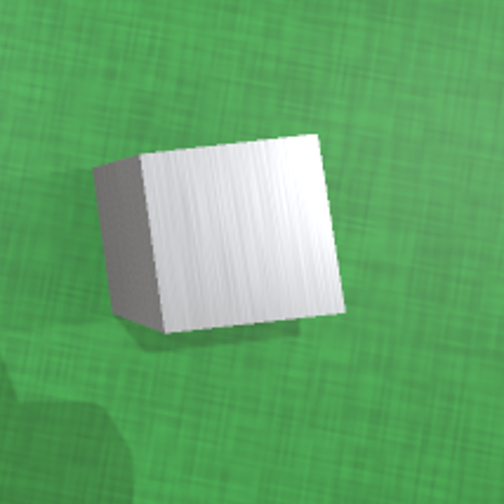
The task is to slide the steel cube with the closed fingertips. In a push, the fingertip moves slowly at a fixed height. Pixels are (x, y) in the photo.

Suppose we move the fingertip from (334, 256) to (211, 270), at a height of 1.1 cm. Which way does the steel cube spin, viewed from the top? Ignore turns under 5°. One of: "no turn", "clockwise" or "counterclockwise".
clockwise
